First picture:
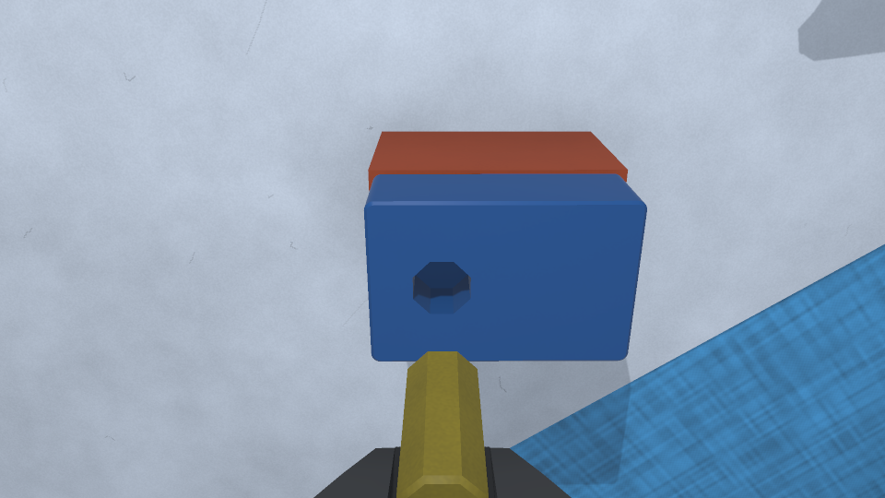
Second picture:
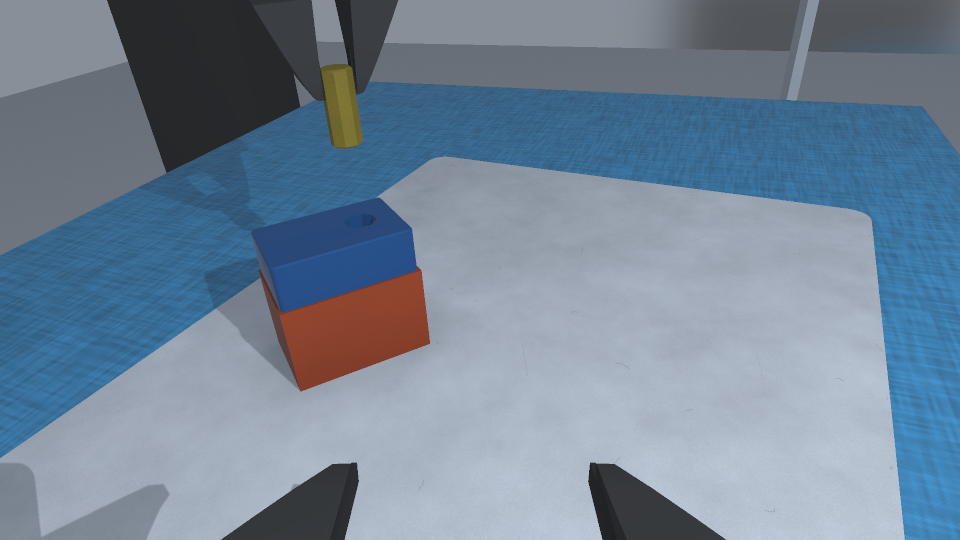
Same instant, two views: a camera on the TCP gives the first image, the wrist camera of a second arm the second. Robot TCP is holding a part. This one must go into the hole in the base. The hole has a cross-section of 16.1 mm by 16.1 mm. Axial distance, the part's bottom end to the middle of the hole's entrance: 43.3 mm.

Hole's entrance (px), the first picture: (441, 288)
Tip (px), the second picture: (347, 144)
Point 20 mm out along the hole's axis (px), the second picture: (354, 186)
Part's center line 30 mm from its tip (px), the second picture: (337, 83)
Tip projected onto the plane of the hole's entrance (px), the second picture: (360, 220)
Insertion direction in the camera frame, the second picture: [0.06, 0.85, 0.53]
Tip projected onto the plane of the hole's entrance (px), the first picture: (441, 287)
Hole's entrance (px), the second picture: (360, 220)
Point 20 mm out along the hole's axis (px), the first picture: (442, 324)
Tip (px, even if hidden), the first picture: (442, 378)
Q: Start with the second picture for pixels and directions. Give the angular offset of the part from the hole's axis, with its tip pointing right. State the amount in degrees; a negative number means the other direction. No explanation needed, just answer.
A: 0
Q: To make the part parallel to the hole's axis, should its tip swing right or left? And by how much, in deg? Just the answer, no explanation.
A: 0°
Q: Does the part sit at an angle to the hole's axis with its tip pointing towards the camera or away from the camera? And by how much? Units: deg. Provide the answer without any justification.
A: 0°
